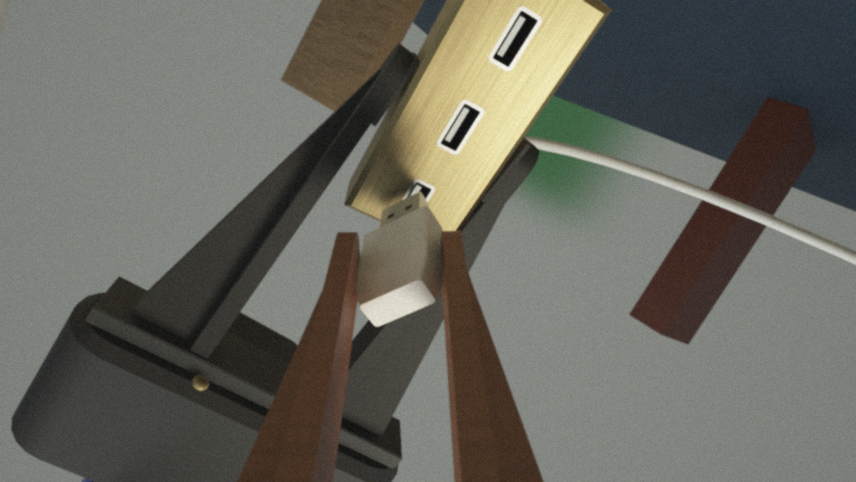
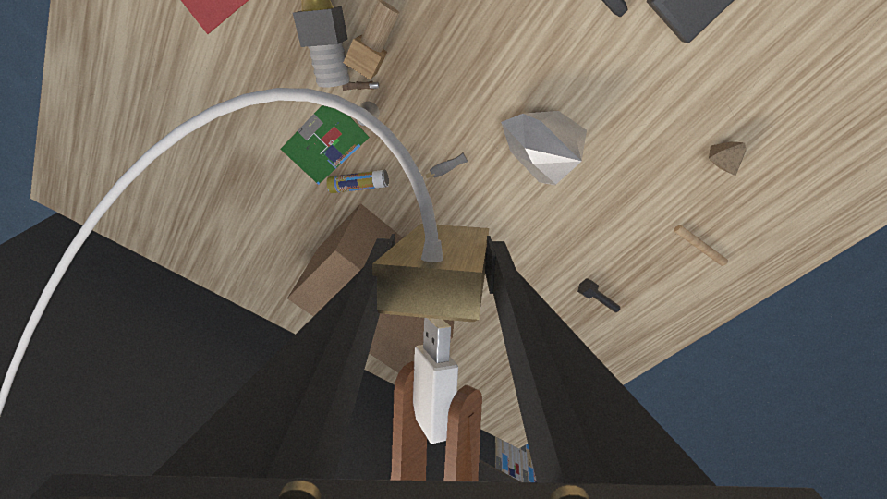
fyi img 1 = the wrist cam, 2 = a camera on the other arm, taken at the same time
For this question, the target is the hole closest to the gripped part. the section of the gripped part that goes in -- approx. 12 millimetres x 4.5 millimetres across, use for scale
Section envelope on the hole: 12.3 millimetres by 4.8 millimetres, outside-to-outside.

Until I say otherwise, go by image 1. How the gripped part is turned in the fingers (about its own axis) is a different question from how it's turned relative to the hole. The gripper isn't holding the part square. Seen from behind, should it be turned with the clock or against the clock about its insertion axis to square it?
It should be turned with the clock.
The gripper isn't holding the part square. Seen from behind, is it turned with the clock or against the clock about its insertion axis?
It's turned against the clock.
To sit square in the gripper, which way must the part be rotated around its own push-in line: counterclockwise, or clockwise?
It must be rotated clockwise, by 29 degrees.
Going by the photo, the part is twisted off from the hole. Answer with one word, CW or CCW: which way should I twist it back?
CCW
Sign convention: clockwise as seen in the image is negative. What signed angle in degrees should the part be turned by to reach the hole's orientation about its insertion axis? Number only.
31
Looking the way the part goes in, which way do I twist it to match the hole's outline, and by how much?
Counterclockwise, 31°
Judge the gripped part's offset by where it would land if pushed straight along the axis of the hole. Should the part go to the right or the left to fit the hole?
It should go to the right.
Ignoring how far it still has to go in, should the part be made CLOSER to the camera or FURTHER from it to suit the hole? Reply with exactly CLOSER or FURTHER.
FURTHER
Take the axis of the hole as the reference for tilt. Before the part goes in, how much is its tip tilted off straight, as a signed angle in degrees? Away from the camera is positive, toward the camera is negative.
-2°
